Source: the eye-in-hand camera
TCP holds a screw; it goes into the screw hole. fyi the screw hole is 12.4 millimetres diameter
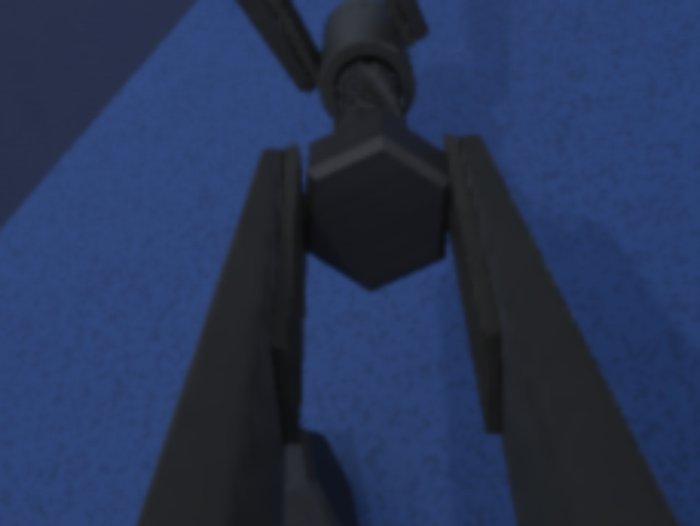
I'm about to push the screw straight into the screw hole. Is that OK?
Yes. It's lined up and straight, so push it straight in.
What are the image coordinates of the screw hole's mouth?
(367, 87)
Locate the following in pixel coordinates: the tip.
(367, 92)
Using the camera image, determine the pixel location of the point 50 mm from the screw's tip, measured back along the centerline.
(376, 214)
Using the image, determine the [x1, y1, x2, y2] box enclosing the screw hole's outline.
[333, 54, 401, 120]
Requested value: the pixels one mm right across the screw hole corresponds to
5.5
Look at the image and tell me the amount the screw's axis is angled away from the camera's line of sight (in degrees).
18°
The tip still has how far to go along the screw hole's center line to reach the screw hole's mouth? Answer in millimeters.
2.8 mm
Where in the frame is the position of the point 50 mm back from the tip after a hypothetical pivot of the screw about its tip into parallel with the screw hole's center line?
(376, 214)
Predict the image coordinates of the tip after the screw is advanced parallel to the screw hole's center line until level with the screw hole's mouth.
(367, 87)
